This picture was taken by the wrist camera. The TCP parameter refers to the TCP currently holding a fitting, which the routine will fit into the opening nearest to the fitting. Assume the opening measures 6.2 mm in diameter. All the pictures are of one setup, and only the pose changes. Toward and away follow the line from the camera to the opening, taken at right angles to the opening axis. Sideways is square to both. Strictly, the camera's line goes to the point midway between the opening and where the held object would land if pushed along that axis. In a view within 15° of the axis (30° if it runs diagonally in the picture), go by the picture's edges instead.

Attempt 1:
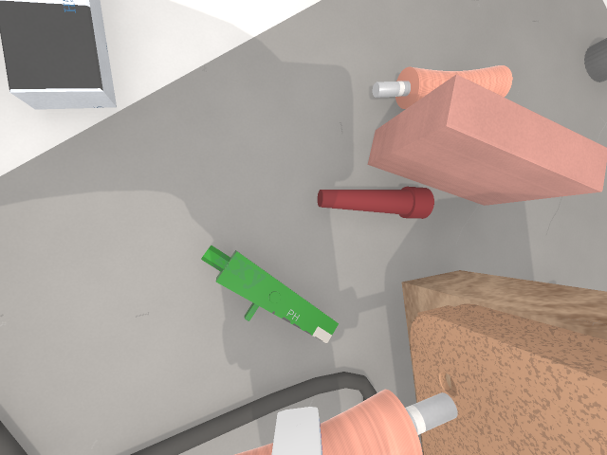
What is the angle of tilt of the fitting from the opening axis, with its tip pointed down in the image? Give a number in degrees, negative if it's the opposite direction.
-3

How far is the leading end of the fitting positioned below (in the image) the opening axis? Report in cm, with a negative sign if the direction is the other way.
0.43
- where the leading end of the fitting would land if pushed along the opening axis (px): (471, 396)

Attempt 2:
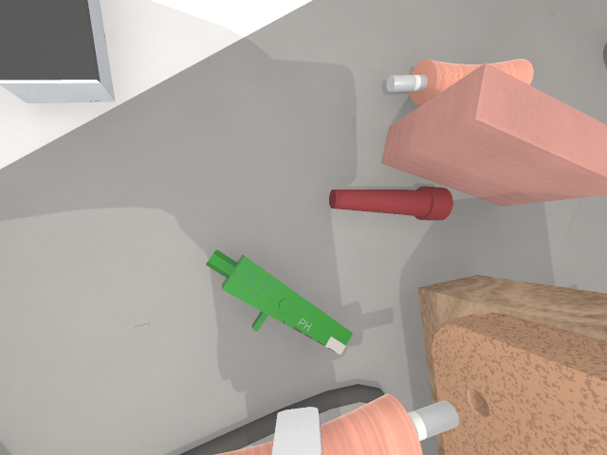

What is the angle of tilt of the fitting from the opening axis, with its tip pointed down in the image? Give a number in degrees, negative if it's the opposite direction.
0

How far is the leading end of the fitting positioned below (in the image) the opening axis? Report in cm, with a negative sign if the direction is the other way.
0.00

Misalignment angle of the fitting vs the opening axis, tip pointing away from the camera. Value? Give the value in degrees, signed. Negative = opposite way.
0
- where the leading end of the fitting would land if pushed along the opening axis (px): (477, 402)

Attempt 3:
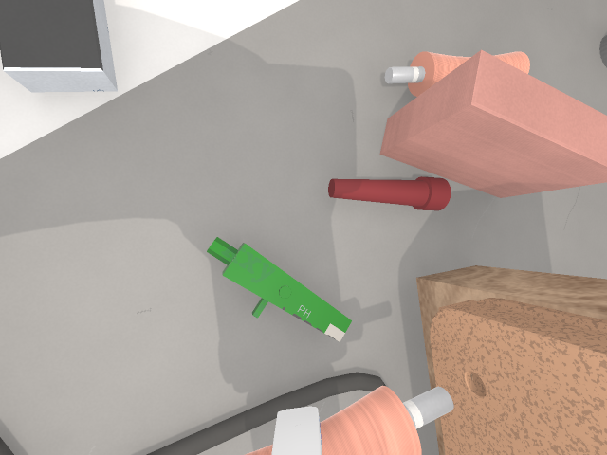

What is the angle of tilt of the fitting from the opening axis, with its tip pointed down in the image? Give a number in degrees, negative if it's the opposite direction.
-5

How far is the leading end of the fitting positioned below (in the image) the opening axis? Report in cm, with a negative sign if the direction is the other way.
0.07
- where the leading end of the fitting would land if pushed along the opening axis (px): (474, 387)

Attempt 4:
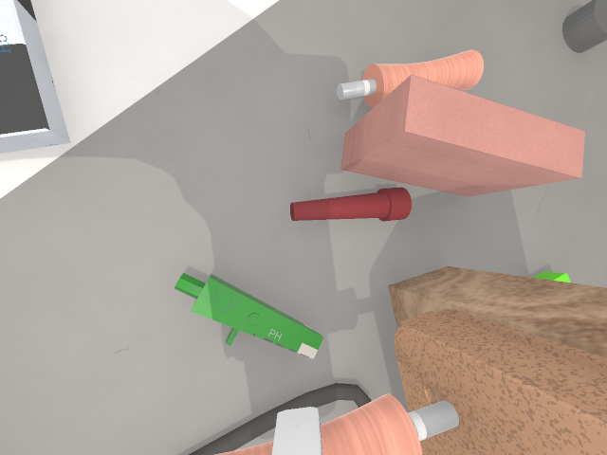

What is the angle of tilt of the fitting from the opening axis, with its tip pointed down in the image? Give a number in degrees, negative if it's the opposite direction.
4

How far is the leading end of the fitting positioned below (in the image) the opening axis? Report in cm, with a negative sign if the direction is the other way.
0.47

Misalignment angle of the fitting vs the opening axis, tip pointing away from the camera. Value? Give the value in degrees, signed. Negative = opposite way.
5
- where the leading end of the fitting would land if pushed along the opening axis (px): (452, 412)
